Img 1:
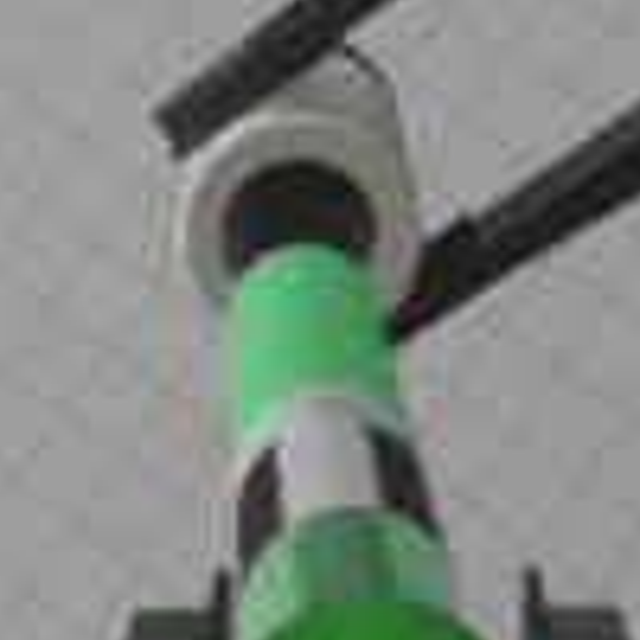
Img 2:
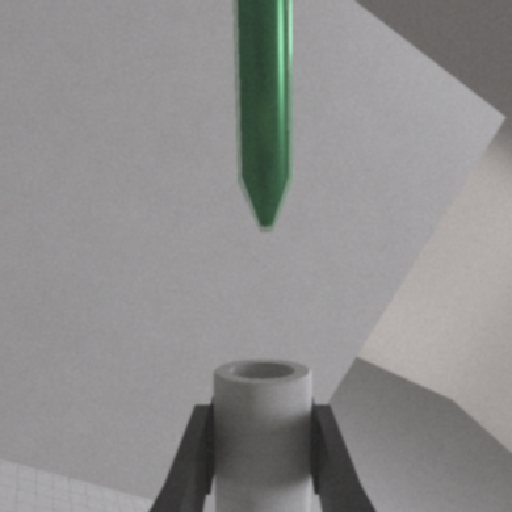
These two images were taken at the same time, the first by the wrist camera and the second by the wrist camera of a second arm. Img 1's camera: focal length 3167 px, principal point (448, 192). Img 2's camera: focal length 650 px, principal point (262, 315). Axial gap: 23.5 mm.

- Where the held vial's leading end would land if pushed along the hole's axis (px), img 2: (266, 370)
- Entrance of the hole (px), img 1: (300, 236)
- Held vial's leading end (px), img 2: (266, 231)
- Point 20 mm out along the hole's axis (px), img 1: (300, 293)
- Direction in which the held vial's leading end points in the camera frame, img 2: [0.02, 0.98, 0.20]
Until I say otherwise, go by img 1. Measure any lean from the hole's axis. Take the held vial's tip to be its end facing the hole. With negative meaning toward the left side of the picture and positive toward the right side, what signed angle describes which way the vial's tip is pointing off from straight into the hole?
-2°
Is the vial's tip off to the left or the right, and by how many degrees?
The left, 2°
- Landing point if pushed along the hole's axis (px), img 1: (299, 226)
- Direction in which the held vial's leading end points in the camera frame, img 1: [-0.08, -0.17, 0.98]
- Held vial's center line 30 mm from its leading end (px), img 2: (262, 35)
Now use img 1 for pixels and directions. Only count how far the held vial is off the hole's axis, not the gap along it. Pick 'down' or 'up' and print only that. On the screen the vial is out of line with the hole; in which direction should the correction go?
down
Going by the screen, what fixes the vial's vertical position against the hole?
Bring it lower
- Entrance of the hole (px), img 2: (262, 370)
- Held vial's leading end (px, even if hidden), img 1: (299, 293)
